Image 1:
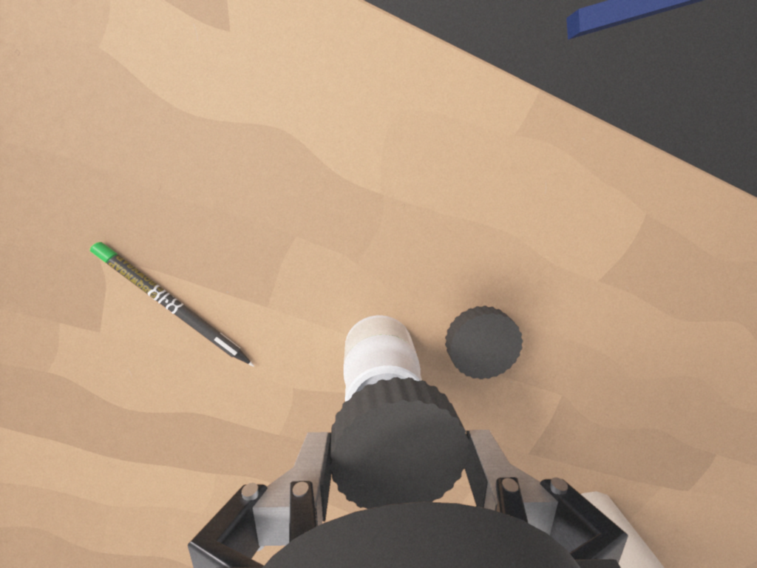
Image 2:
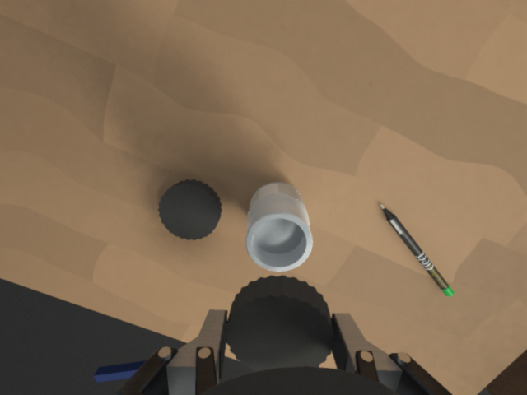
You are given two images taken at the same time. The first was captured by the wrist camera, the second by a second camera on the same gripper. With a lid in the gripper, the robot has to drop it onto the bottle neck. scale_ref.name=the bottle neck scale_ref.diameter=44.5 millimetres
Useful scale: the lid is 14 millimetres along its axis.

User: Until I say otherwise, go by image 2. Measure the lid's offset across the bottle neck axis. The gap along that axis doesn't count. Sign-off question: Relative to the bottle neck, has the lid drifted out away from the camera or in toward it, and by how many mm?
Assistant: Out away from the camera, 18.4 mm
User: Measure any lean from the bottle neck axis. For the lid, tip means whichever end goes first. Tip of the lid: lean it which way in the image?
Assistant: Left
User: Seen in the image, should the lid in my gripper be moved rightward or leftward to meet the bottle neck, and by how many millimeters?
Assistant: Rightward, 1.8 mm
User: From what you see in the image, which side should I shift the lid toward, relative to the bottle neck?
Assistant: The right
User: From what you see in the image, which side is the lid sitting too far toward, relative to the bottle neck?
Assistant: The left
